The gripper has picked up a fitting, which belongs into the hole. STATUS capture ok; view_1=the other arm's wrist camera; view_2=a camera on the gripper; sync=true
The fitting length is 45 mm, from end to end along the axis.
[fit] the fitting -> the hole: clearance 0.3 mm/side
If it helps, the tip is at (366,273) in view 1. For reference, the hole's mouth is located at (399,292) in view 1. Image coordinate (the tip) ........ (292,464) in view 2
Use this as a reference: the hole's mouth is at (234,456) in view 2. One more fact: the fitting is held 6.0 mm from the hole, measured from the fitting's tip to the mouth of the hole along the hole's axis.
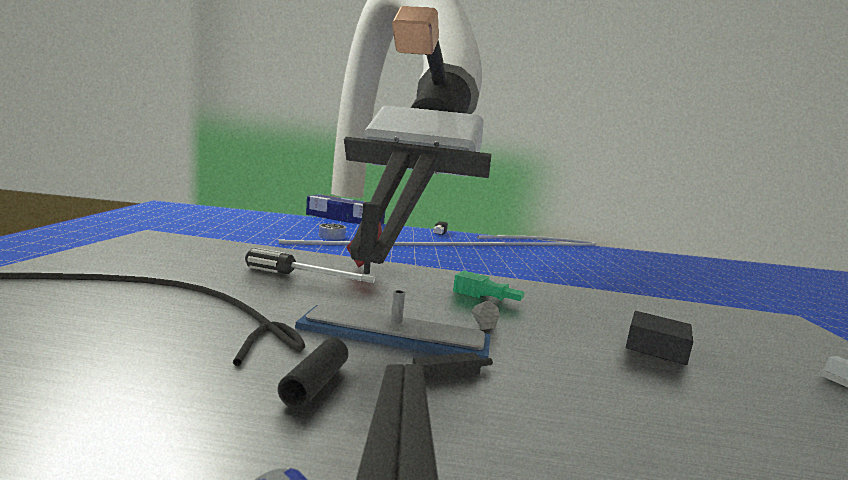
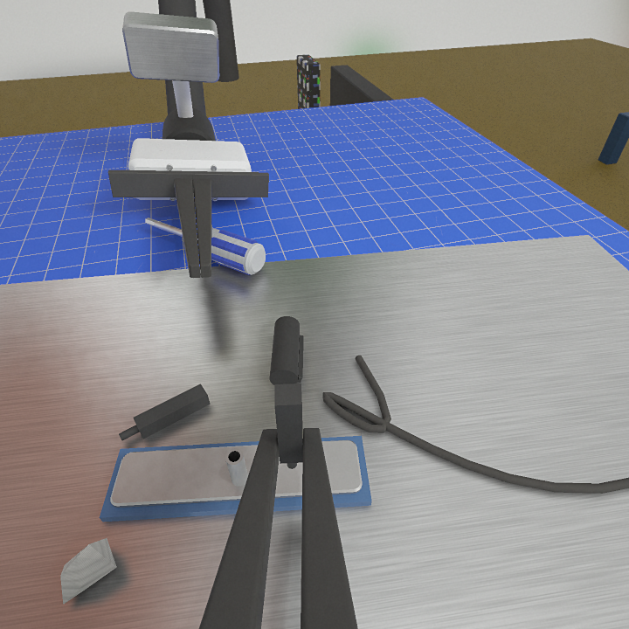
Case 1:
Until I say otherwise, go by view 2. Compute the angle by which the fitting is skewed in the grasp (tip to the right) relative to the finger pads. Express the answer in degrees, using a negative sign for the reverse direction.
-1
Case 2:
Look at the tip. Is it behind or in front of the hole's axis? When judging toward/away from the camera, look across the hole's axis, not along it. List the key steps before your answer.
View 2: tip at (292,464), hole at (234,456)
View 1: tip at (366,273), hole at (399,292)
Let g be the gap along the axis, d the offset away from view 2's camera, and s the offset to the right in view 2
s ≈ 22.0 mm
In view 2 it looks -9.9 mm out along the axis: 0.51 g + 0.85 d - 0.1 s = -9.9
In view 1 it looks 9.8 mm out along the axis: 0.95 g - 0.32 d = 9.8
Solving: g = 6.0 mm, d = -12.7 mm
=> In front
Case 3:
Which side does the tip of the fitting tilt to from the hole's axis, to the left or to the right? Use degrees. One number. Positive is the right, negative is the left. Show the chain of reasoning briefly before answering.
Tip at (292,464)
30 mm back along its center line: (289,420)
If it were straight, that would be at (288,421)
The difference has a component of 1.2 px to the right
At about 2.91 px/mm, that's 1.2 / 2.91 = 0.4 mm
Its back end leans asin(0.4 / 30) = 1° that way, so its tip points to the left
=> -1
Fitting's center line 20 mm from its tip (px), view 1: (368,242)
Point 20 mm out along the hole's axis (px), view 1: (402,260)
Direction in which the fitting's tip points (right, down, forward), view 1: [-0.10, 0.97, 0.21]
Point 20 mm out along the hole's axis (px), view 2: (227,429)
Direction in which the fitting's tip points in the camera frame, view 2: [-0.01, 0.74, 0.67]
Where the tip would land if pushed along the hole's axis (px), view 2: (292,471)
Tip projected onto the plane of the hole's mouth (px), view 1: (365,282)
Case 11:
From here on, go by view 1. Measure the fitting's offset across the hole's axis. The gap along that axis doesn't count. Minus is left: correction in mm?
21.4 mm
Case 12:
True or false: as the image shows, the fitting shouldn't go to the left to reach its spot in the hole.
True
